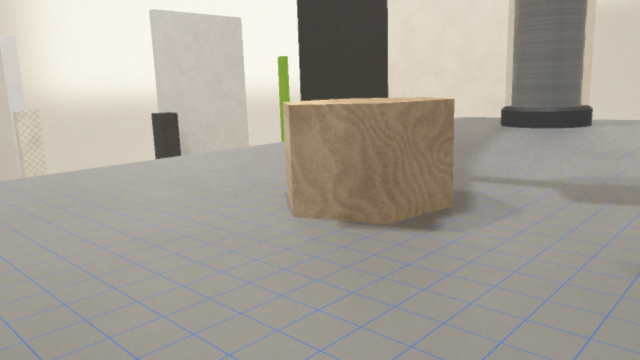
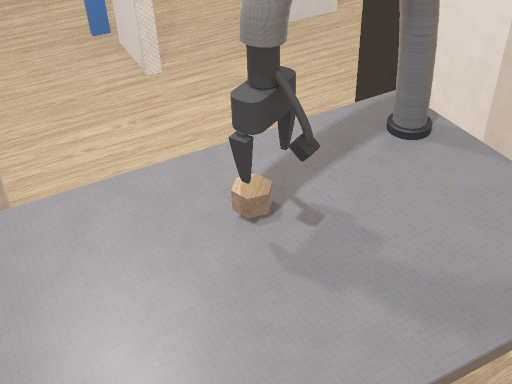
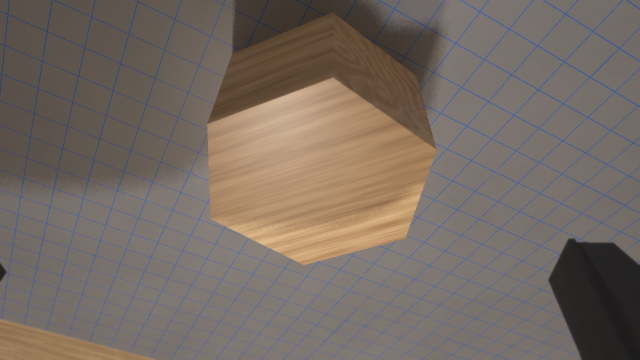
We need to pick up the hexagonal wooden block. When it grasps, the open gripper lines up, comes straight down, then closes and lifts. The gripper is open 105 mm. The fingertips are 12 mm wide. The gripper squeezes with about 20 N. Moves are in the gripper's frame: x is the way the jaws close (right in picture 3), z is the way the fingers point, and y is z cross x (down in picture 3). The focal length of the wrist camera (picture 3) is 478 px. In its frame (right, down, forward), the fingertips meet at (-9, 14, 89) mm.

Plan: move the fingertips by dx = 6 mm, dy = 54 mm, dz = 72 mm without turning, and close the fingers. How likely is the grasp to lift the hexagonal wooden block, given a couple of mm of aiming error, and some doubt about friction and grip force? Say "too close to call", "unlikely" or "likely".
too close to call
